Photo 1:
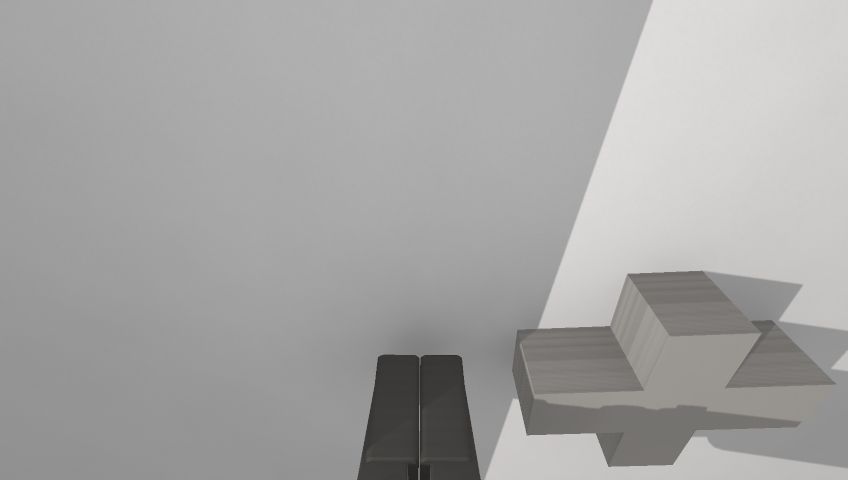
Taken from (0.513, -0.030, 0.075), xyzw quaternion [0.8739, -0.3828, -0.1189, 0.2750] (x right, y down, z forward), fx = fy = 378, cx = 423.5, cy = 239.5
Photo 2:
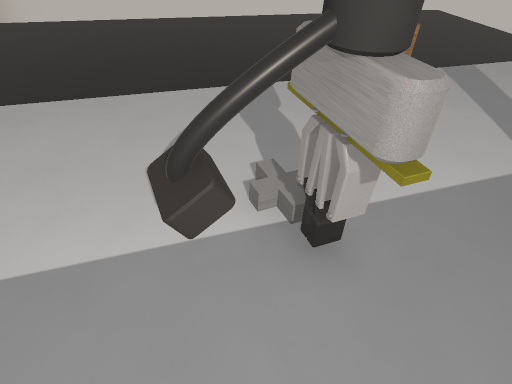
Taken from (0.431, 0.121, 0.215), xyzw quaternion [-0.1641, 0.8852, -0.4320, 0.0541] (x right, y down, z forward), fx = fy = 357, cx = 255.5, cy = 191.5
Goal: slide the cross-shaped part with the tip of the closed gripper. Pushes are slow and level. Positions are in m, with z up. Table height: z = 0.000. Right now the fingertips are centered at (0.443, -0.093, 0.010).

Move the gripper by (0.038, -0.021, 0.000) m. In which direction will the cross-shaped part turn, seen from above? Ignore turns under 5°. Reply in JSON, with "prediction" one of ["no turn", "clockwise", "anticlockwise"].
{"prediction": "clockwise"}
